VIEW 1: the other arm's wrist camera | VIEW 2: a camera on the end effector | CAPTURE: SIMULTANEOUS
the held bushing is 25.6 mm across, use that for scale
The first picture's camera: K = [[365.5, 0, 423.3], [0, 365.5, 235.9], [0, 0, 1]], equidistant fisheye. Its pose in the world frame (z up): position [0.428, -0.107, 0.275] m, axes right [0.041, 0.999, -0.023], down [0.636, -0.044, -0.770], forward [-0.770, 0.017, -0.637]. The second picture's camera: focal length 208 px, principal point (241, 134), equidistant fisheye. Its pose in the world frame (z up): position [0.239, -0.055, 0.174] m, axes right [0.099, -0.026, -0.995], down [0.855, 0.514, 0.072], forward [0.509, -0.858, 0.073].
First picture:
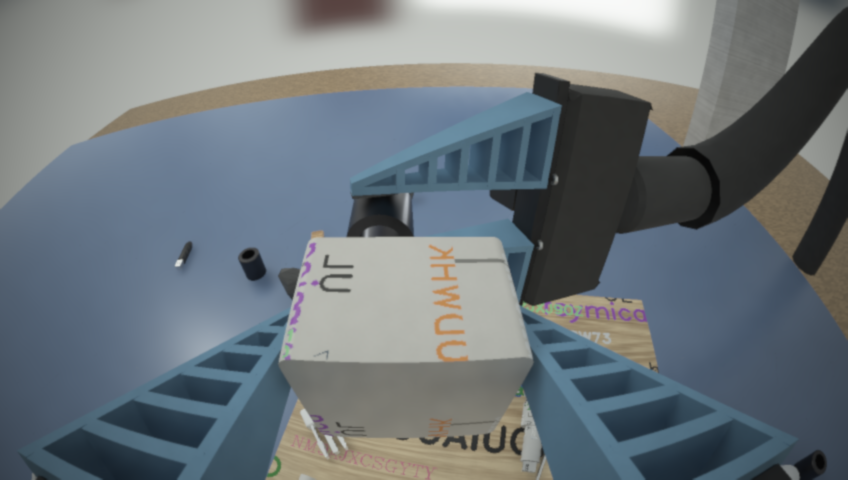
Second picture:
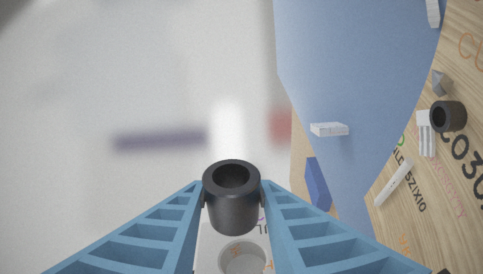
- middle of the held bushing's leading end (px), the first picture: (380, 244)
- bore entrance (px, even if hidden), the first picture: (417, 301)
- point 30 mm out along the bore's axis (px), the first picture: (415, 238)
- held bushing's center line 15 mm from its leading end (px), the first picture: (381, 222)
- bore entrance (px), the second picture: (242, 259)
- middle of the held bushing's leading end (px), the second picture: (234, 216)
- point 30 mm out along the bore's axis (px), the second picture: (234, 232)
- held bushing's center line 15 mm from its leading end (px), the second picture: (232, 196)
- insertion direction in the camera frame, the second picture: [0.13, 0.85, 0.51]
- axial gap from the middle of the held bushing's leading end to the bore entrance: 26 mm
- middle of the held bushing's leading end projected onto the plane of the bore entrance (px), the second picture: (240, 240)
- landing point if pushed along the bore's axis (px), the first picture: (376, 299)
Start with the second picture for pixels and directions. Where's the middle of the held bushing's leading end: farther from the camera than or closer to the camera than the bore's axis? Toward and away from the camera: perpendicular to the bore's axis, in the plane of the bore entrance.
farther
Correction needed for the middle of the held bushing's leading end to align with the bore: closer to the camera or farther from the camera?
closer
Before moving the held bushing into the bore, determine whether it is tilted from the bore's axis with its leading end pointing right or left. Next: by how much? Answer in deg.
6° left
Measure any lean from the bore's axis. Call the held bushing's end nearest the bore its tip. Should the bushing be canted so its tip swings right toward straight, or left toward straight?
Right
